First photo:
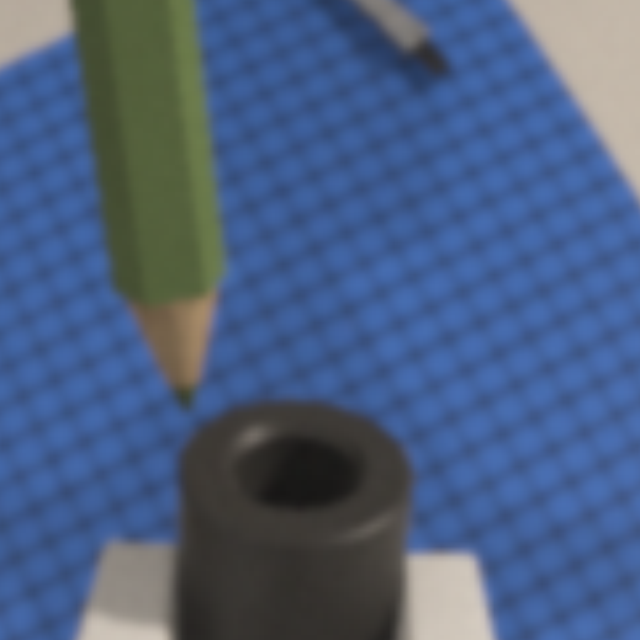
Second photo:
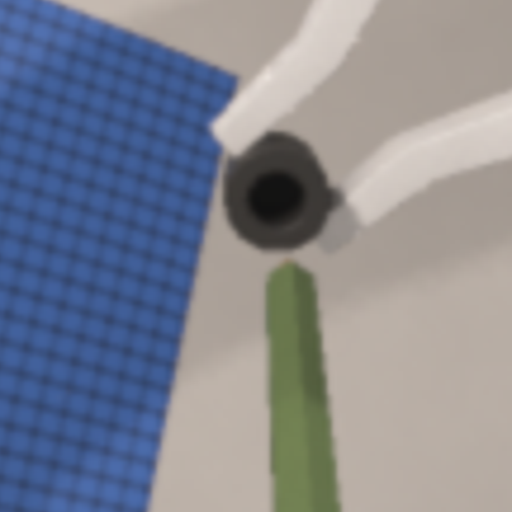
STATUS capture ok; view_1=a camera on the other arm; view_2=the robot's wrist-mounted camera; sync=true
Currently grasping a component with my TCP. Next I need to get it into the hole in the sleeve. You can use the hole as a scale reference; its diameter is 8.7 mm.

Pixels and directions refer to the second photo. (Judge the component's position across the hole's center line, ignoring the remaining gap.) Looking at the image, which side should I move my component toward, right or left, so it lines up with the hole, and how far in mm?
Left, 1.5 mm
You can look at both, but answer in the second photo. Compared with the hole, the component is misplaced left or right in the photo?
Right
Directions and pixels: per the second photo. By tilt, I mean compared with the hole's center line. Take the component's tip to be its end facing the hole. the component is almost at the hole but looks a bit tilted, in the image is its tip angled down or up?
its tip is angled up.
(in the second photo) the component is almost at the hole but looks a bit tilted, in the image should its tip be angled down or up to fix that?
its tip should be angled down.
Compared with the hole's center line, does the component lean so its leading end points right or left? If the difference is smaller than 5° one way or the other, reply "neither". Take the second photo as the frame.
neither
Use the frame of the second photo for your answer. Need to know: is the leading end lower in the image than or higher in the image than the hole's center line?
Lower
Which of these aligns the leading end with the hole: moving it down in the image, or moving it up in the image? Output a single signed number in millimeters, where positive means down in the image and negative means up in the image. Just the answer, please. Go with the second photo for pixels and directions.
-9.3
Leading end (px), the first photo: (187, 409)
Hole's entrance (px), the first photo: (295, 464)
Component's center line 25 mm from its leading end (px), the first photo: (140, 69)
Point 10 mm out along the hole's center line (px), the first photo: (302, 342)
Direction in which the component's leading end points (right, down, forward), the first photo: [0.10, 0.87, 0.49]
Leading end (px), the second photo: (288, 259)
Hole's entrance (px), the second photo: (278, 201)
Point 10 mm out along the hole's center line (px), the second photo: (280, 212)
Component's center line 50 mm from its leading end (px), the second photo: (299, 421)
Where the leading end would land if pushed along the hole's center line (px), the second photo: (288, 258)
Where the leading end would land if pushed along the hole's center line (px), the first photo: (187, 416)
